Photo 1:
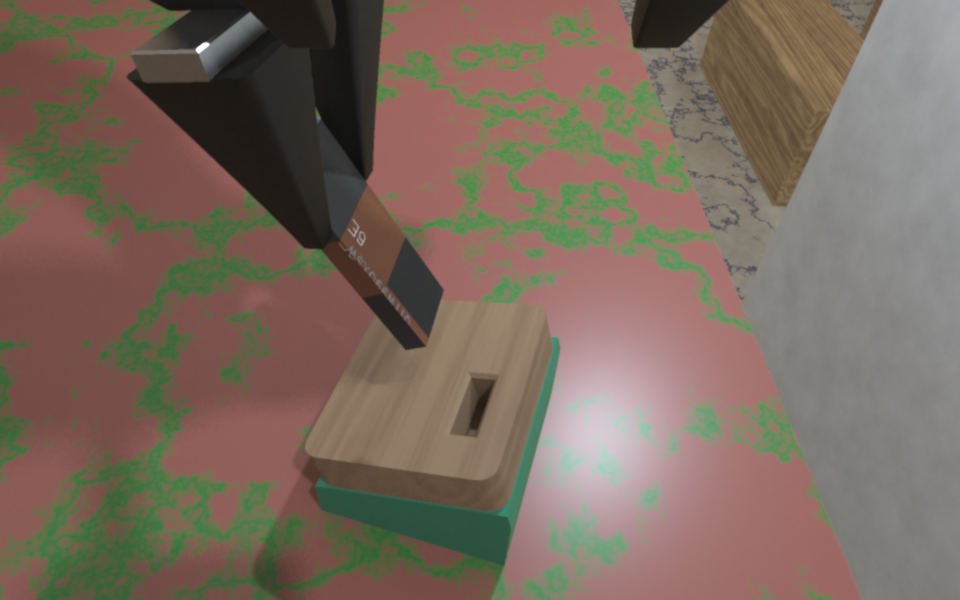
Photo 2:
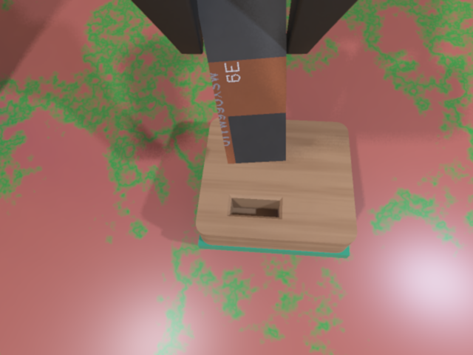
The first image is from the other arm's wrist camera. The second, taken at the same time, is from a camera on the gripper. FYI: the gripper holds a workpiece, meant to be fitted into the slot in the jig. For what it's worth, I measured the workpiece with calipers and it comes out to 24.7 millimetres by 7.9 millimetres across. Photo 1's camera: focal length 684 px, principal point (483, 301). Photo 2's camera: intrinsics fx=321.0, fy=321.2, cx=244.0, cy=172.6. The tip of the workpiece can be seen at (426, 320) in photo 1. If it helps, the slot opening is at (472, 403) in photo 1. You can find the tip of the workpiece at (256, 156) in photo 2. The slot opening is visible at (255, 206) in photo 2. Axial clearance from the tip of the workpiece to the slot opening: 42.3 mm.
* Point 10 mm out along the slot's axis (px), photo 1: (466, 386)
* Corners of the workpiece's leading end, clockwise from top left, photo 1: (426, 296), (443, 292), (426, 346), (408, 349)
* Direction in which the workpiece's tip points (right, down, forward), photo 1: [0.44, 0.65, 0.61]
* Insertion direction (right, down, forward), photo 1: [0.20, 0.73, 0.66]
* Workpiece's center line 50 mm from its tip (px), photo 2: (246, 46)
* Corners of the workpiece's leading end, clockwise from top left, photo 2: (230, 152), (283, 149), (284, 160), (229, 163)
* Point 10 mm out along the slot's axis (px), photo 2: (255, 199)
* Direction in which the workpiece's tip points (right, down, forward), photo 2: [0.10, 0.66, 0.75]
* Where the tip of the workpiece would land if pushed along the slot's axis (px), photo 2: (256, 195)
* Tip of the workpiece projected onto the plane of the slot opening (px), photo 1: (455, 401)
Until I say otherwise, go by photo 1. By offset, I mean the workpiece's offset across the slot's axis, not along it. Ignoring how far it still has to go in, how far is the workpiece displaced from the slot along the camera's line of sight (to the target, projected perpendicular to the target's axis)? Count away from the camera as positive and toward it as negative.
+3.8 mm
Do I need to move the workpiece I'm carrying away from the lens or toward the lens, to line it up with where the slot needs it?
I need to move it toward the lens.
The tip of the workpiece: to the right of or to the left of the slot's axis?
Left
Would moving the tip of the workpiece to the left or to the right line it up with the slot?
Right
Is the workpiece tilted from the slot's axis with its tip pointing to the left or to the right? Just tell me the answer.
Right
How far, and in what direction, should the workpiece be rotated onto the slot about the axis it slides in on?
4.1 degrees clockwise
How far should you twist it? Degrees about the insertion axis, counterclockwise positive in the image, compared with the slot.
-4.1
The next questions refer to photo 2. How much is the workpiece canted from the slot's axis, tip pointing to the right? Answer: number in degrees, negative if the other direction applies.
4.3
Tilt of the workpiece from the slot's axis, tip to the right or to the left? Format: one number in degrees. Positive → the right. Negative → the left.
4.3
